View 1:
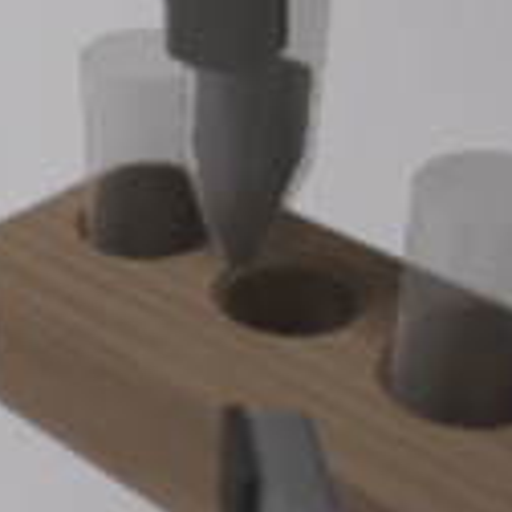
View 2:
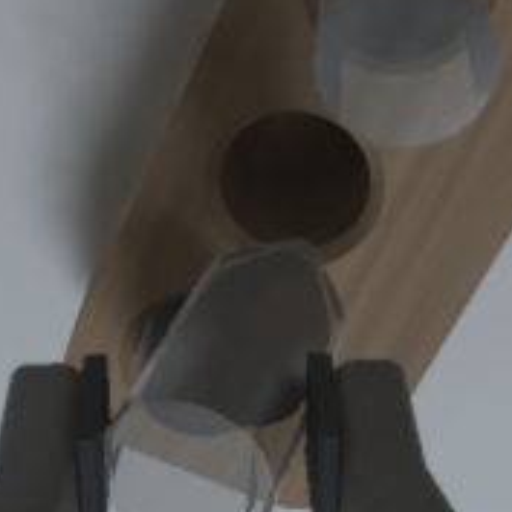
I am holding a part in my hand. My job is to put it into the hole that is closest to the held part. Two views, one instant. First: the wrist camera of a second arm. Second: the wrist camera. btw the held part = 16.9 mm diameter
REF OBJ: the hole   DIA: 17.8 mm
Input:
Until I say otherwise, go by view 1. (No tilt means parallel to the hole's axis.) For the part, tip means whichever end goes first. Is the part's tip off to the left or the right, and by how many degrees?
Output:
The left, 3°
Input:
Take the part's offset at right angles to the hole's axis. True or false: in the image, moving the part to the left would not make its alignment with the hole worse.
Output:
False
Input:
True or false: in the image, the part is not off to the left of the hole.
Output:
False
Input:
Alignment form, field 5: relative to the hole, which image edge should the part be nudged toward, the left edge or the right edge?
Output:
Right edge
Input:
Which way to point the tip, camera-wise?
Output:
Away from the camera.
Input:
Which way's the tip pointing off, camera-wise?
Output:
Toward the camera.
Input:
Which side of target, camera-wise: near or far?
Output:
Far.
